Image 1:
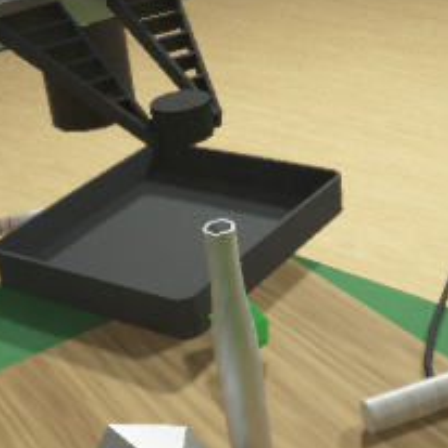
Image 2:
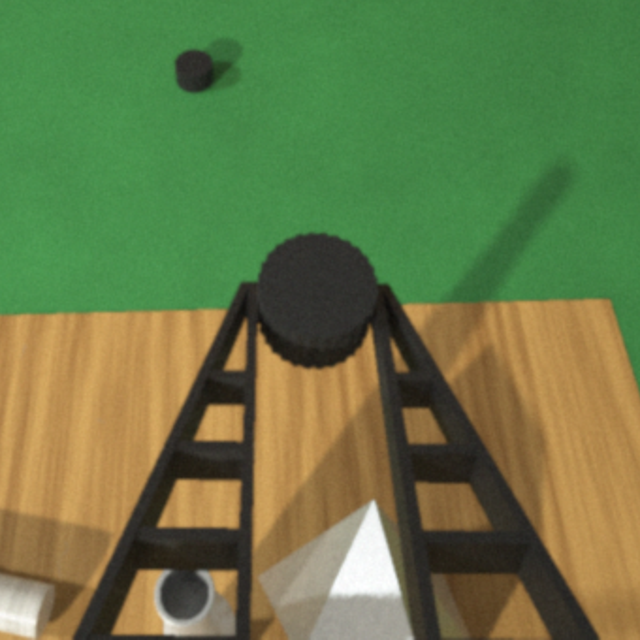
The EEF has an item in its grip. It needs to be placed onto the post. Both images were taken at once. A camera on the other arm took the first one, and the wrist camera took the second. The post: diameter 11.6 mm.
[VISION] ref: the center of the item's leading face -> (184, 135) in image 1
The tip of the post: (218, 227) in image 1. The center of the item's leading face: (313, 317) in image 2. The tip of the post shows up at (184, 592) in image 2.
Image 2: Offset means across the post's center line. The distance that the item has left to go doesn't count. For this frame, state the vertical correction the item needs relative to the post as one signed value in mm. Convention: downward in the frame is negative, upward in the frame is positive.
-32.4 mm
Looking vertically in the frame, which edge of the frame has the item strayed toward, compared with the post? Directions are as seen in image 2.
The top edge
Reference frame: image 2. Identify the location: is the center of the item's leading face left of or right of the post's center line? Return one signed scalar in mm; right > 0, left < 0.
22.7
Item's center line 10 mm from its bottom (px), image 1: (180, 104)
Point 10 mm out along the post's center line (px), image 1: (215, 202)
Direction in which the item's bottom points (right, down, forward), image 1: [0.02, 0.80, 0.59]
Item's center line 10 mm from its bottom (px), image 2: (317, 287)
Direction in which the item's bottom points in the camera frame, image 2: [-0.01, 0.57, 0.82]
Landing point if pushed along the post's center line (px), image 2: (299, 427)
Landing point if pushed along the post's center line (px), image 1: (206, 284)
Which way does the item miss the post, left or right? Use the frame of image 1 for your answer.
left
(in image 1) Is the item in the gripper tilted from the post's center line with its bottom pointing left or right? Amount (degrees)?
0 degrees
